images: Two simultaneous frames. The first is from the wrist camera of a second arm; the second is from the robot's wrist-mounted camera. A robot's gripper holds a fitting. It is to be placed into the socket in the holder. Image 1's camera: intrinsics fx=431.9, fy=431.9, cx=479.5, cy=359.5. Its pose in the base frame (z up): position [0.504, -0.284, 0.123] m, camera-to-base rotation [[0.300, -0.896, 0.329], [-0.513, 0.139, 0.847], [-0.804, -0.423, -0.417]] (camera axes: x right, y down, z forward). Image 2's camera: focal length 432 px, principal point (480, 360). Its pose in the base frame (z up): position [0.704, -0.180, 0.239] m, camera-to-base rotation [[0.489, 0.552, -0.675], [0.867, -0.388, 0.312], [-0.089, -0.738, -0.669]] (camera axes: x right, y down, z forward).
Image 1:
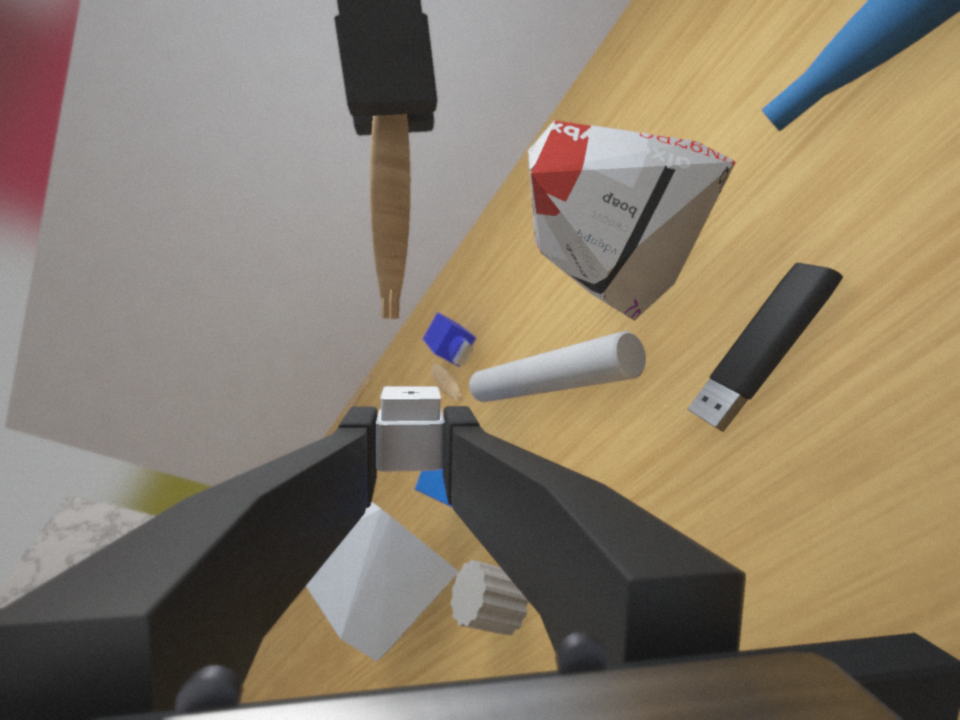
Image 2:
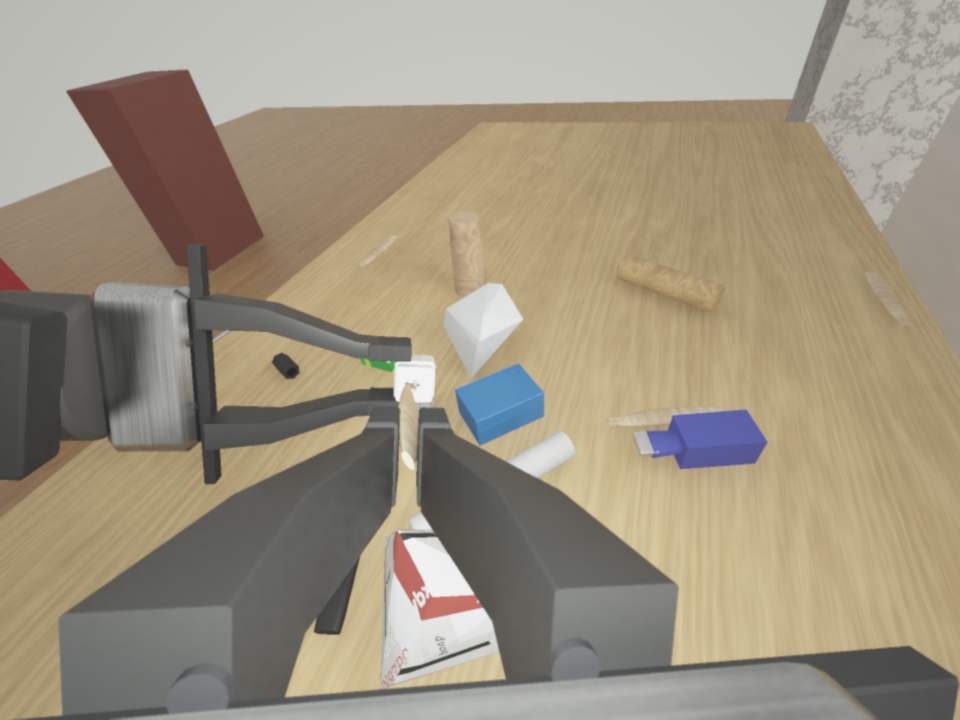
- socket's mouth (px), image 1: (411, 392)
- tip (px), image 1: (390, 318)
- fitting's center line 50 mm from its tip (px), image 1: (390, 159)
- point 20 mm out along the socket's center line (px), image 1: (411, 334)
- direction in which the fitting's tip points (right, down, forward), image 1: [-0.03, 0.99, 0.13]
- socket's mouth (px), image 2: (414, 384)
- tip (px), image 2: (409, 386)
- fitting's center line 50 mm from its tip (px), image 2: (408, 427)
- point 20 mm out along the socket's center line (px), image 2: (414, 396)
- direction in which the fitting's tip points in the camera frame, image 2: [-0.15, -0.24, 0.96]
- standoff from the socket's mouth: 0.0255 m
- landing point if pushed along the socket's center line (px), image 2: (409, 372)
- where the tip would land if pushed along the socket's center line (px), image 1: (390, 394)

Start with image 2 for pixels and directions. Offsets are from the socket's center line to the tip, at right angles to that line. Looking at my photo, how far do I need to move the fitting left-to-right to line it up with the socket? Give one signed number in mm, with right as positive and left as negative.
+2.8 mm

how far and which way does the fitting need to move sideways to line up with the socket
2.8 mm right

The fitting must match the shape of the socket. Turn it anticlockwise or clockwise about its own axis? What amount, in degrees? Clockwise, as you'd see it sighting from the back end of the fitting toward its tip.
clockwise, 29°

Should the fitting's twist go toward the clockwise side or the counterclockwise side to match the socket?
clockwise

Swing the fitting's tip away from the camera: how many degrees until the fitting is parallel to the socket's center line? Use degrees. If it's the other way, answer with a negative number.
0

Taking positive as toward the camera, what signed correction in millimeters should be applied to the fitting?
-7.1 mm

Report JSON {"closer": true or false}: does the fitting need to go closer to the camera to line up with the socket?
{"closer": false}

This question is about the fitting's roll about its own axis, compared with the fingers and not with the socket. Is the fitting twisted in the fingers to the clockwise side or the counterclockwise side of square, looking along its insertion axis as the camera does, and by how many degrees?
the counterclockwise side, 29 degrees

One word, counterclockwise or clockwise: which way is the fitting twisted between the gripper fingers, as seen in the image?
counterclockwise

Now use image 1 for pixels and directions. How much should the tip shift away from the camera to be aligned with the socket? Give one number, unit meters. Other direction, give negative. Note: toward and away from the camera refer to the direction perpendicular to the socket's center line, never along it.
0.0028

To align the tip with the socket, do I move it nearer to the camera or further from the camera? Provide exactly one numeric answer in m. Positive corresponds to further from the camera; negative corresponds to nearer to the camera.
0.0028
